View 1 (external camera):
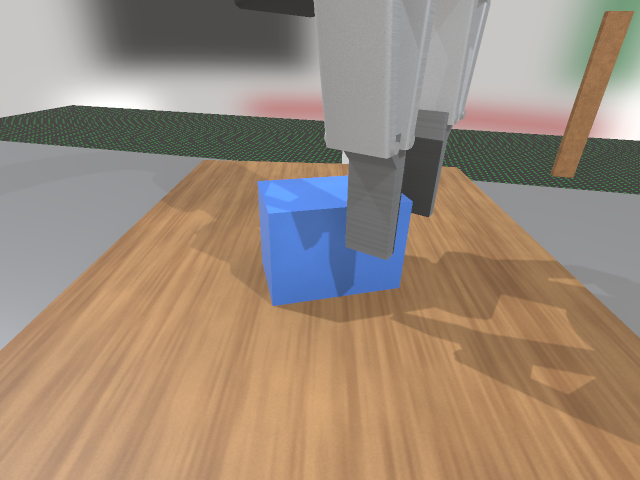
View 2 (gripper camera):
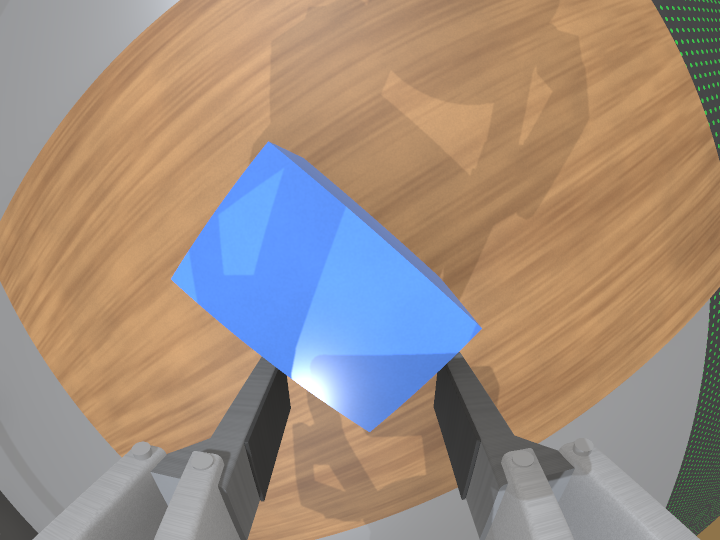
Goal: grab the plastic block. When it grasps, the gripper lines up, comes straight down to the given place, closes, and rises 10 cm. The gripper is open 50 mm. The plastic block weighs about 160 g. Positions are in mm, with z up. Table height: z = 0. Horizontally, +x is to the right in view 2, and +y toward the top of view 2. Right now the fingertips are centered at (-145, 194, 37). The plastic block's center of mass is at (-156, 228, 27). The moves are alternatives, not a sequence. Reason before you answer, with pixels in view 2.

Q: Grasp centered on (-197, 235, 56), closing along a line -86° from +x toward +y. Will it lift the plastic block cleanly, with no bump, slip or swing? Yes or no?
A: Open fingertips: (154, 188) and (188, 365)
Their height above the table: 56 mm
Way in: clear.
Between the pads: nothing. They close 3 mm short of it.
Answer: No

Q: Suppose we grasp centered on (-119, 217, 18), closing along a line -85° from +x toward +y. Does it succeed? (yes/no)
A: Open fingertips: (431, 232) and (435, 360)
Their height above the table: 18 mm
Way in: clear.
The fingers overlap it by 35 mm from their tips.
They meet a corner or a slope.
That's too steep for friction to hold.
Answer: no
